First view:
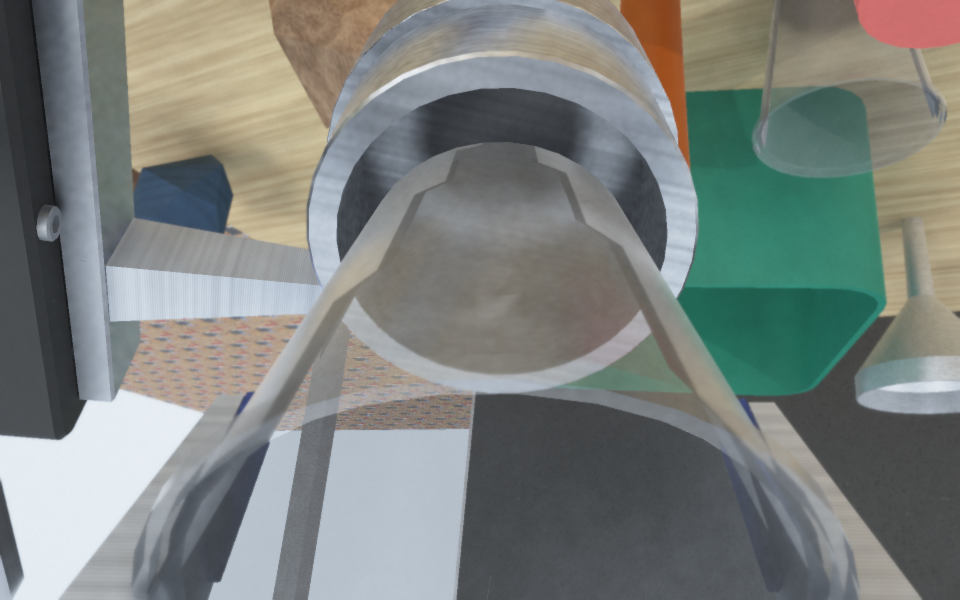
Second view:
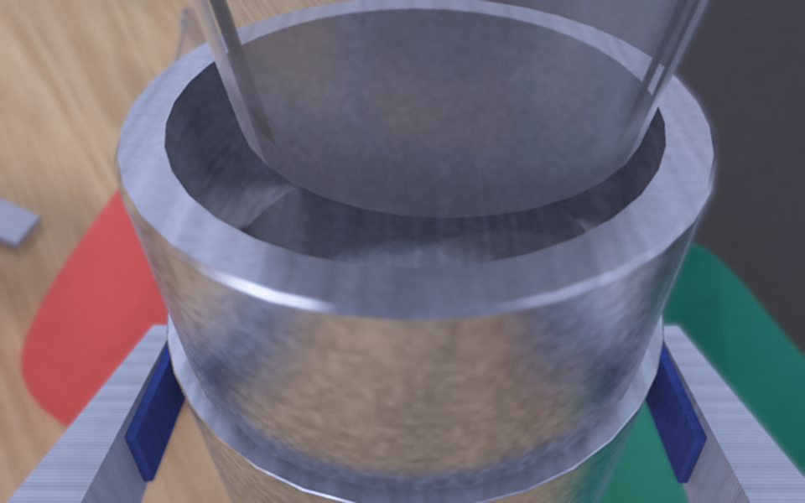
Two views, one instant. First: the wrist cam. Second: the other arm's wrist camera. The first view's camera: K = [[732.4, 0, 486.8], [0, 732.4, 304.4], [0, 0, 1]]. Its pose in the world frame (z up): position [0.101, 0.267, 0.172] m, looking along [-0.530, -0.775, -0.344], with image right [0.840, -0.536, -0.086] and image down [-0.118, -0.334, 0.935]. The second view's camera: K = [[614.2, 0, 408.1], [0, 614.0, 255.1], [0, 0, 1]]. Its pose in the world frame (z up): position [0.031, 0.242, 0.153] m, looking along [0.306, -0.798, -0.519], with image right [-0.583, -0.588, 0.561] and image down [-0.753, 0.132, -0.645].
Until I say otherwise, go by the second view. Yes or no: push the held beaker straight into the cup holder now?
Yes. It's lined up and straight, so slide it straight in.
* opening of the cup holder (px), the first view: (501, 249)
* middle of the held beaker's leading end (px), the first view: (499, 268)
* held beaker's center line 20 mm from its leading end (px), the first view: (496, 374)
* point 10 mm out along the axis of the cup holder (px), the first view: (500, 296)
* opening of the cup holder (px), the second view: (414, 101)
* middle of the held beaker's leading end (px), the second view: (440, 91)
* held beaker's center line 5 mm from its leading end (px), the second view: (442, 32)
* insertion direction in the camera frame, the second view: [0.01, 0.73, 0.68]
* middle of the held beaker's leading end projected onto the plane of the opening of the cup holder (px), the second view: (440, 99)
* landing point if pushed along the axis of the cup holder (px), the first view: (499, 265)
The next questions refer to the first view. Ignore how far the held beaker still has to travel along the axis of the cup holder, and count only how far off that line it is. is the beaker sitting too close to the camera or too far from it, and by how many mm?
too far from the camera, 2.2 mm
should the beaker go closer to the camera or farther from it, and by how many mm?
closer to the camera, 2.2 mm
